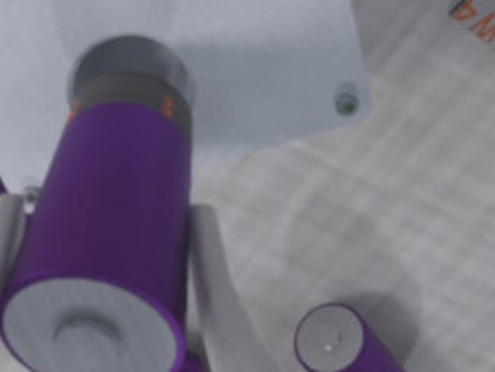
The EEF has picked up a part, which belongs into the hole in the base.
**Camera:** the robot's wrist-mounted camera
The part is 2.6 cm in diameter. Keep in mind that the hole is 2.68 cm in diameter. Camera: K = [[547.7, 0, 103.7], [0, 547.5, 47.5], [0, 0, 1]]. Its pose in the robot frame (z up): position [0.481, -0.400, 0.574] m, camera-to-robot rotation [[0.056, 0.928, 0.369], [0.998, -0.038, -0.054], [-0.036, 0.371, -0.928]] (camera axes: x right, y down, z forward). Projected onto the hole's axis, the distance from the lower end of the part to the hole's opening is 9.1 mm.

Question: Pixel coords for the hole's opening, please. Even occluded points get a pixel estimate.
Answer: [131, 92]
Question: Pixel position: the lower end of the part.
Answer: [131, 121]
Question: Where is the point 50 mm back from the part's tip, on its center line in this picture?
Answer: [87, 339]
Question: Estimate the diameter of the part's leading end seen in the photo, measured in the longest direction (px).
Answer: 122 px
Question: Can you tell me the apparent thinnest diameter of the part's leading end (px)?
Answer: 99 px
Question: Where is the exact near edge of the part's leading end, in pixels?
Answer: [129, 68]
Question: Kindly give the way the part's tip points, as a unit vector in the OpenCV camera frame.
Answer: [0.16, -0.46, 0.87]
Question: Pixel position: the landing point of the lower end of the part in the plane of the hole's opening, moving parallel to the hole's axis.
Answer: [131, 102]
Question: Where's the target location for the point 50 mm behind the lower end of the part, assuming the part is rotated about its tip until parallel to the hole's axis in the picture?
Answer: [135, 315]
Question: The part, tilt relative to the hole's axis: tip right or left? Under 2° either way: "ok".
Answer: Right
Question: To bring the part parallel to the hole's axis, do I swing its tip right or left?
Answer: Left
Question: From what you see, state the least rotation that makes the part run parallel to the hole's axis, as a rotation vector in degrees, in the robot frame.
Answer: [-7, -6, 0]
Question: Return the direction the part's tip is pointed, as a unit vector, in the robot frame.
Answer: [-0.10, 0.13, -0.99]
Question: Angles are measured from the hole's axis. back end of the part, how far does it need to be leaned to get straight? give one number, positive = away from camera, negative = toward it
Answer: -5.9°
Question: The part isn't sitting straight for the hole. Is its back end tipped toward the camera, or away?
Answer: Away
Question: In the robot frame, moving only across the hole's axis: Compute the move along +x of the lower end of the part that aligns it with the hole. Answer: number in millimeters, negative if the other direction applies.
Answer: -2.4
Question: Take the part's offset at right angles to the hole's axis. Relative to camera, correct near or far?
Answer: Near
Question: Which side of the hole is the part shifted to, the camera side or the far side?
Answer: The far side, 2.4 mm.
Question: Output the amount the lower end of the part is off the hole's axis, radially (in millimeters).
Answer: 2.4 mm
